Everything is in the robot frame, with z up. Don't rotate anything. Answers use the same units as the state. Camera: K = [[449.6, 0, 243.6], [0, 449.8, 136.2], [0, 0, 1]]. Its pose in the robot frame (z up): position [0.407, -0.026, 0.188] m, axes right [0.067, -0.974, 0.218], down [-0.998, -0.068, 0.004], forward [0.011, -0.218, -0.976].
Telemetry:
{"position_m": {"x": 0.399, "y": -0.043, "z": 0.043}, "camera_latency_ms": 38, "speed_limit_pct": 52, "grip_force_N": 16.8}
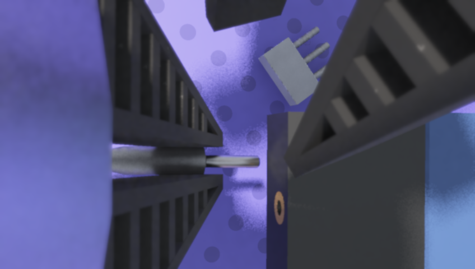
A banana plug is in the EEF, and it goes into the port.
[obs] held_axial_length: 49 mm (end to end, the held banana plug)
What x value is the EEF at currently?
0.399
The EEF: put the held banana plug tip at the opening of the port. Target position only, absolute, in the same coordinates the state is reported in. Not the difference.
{"x": 0.387, "y": -0.046, "z": 0.059}
